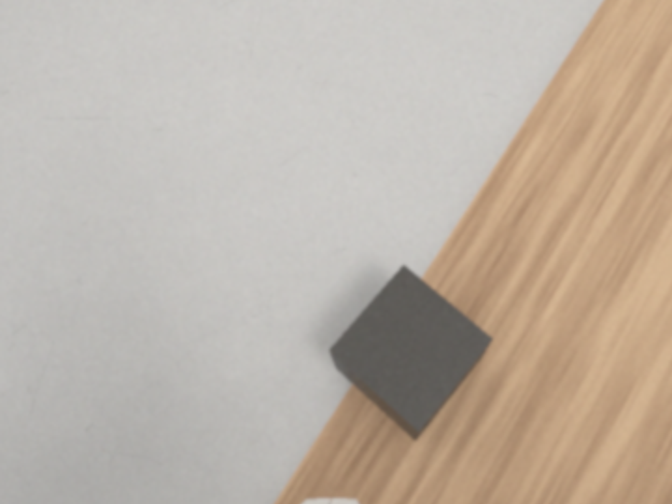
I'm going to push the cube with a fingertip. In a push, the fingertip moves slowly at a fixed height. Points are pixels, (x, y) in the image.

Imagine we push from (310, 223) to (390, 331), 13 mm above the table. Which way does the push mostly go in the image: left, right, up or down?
down

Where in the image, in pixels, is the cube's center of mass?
(409, 354)

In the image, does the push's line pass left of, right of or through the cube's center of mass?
Through it

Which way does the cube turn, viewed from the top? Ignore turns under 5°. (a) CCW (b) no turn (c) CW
b
